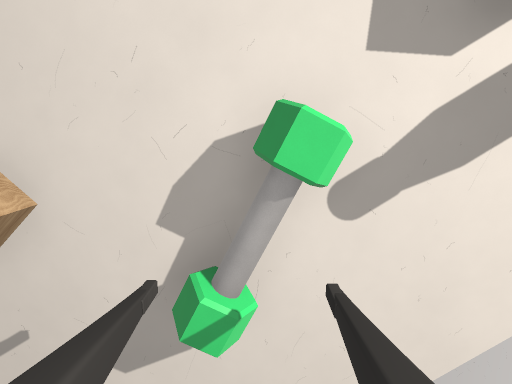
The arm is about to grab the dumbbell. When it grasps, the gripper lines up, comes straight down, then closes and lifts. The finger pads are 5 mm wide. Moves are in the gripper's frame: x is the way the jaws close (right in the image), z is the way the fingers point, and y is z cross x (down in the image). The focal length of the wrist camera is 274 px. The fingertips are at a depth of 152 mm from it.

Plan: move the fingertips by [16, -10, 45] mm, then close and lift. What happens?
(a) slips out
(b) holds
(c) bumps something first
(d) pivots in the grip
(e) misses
a

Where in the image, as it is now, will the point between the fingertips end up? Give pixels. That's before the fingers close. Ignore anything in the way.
[268, 239]

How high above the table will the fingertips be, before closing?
31 mm
